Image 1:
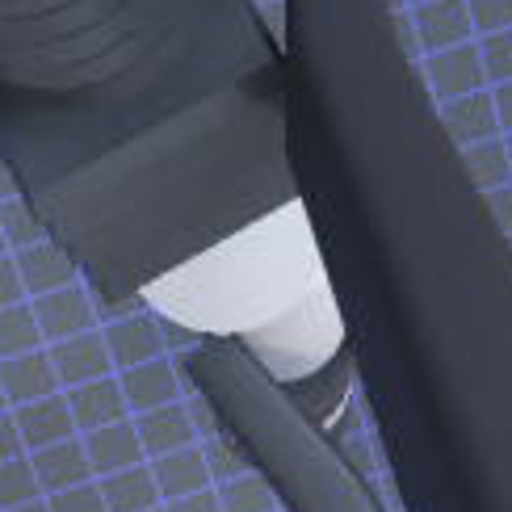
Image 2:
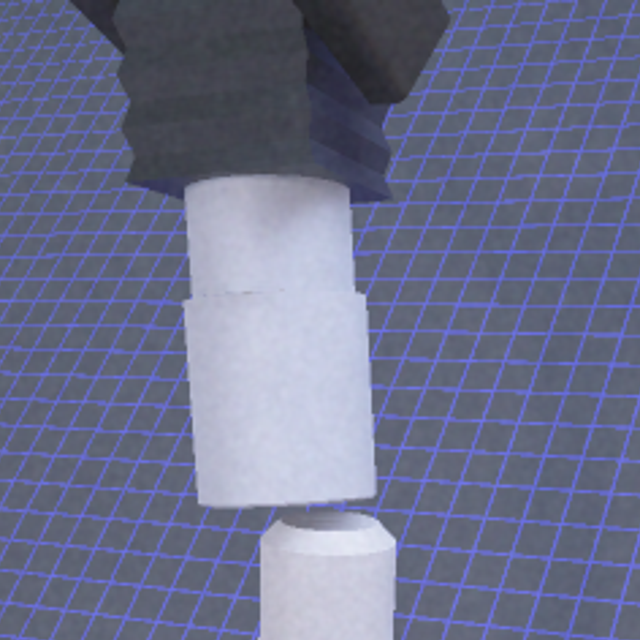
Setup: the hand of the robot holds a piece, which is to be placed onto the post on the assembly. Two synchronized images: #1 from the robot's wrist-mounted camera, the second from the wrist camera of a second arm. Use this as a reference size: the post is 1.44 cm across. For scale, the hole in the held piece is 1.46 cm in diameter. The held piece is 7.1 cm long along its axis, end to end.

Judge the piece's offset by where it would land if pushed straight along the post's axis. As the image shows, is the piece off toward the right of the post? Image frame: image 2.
No
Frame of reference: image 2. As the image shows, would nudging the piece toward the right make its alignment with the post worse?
No
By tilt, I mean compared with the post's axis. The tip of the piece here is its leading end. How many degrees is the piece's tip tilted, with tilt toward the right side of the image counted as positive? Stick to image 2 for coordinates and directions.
4.6°
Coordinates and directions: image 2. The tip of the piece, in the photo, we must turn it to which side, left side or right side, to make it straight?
left
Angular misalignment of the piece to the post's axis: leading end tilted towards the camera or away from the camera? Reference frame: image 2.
towards
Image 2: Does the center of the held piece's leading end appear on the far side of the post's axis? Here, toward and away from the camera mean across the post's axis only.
yes
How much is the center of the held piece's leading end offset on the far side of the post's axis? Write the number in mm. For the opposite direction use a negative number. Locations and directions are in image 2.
+2.0
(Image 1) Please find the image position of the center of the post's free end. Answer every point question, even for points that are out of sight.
(276, 211)
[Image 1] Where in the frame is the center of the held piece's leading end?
(227, 228)
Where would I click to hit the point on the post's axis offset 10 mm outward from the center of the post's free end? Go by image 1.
(276, 178)
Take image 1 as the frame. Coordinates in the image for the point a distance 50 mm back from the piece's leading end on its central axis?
(92, 10)
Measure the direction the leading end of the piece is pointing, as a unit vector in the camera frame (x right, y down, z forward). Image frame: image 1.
[0.18, 0.47, 0.87]
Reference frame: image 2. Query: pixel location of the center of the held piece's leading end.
(288, 500)
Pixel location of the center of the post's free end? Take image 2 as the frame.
(329, 520)
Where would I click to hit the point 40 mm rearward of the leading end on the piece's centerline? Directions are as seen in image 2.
(262, 102)
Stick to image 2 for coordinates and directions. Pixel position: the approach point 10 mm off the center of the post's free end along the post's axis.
(331, 425)
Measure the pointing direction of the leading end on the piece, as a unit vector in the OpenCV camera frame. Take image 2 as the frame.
[0.04, 0.98, 0.17]
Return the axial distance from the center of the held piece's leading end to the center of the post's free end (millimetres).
1.6 mm
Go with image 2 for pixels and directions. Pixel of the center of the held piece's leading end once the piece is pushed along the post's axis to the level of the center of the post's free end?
(287, 515)
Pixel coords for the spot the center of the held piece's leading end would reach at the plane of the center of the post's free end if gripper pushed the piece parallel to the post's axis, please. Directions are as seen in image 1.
(227, 233)
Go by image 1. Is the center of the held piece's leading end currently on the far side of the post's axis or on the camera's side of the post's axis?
camera's side
